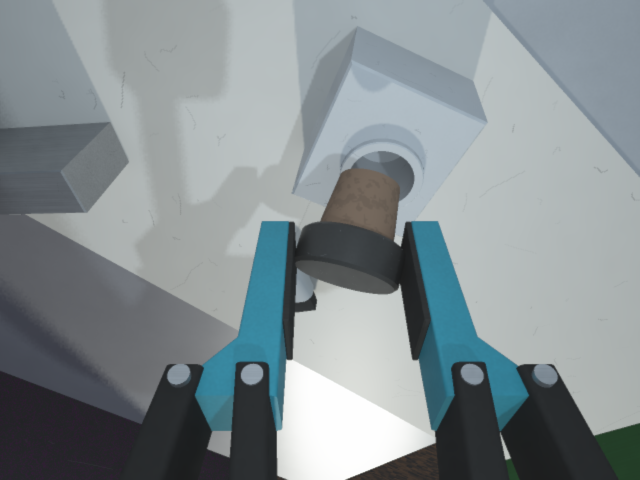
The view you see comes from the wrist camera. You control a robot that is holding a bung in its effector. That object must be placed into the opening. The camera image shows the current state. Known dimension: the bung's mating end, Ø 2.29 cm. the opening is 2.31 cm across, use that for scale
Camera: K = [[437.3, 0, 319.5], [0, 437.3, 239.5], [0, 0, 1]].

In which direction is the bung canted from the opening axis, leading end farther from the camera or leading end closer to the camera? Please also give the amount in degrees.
Closer, 31°

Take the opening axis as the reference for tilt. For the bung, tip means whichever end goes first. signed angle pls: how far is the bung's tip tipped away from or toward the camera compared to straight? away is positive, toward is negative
-31°

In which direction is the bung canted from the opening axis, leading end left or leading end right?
Right

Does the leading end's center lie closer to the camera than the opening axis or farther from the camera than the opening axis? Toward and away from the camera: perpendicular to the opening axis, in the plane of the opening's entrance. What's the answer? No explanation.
Closer

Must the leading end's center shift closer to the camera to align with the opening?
No
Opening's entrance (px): (381, 179)
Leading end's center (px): (369, 183)
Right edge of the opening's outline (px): (414, 180)
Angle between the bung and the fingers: 31°

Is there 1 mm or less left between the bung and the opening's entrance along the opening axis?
No
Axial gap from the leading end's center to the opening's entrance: 15.7 mm
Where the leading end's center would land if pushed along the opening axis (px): (371, 157)
